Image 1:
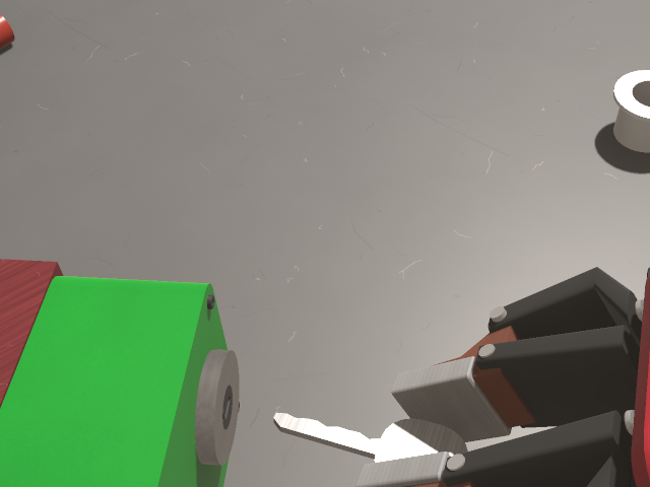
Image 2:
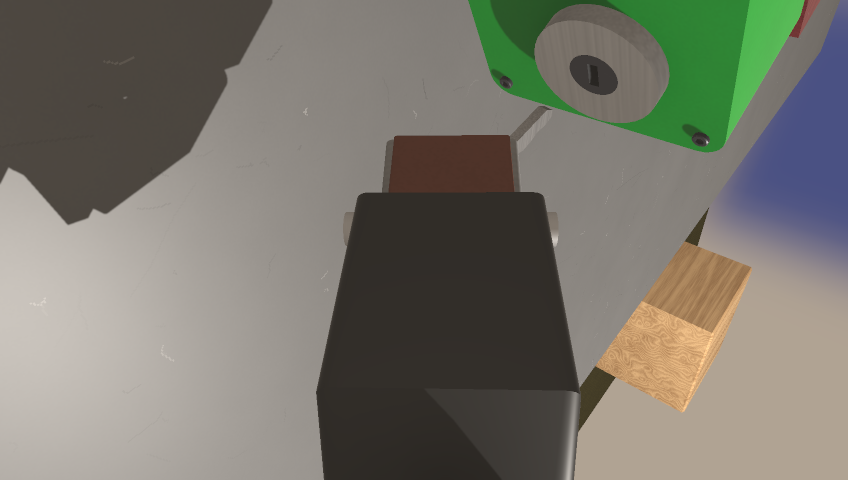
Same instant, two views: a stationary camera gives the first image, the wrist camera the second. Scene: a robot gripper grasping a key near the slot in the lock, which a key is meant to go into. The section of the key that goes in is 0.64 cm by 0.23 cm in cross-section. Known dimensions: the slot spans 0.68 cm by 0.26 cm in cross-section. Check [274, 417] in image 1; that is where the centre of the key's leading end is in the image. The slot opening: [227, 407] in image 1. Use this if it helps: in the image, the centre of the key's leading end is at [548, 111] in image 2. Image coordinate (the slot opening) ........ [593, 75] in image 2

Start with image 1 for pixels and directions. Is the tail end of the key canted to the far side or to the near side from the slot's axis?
near side
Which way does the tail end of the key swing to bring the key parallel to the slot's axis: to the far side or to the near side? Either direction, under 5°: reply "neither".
far side
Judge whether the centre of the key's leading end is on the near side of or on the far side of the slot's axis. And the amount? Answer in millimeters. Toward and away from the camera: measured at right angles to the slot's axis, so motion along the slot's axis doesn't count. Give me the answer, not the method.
far side, 4 mm
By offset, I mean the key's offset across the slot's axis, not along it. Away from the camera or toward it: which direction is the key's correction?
Toward the camera.
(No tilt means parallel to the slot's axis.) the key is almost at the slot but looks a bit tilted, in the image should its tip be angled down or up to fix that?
its tip should be angled down.
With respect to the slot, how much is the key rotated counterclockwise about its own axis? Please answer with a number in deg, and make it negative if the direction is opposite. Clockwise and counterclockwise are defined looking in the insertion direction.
-10
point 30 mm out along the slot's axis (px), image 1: [334, 414]
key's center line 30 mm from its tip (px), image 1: [376, 447]
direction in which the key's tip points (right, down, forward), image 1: [-0.94, -0.22, 0.25]
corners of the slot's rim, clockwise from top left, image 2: [587, 63], [597, 66], [599, 86], [589, 84]
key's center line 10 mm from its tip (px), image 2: [524, 135]
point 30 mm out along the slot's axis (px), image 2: [526, 172]
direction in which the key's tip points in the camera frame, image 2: [0.62, -0.66, 0.43]
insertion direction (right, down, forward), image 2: [0.56, -0.79, 0.24]
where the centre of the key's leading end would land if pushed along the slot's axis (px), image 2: [575, 71]
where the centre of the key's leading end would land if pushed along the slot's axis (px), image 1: [229, 414]
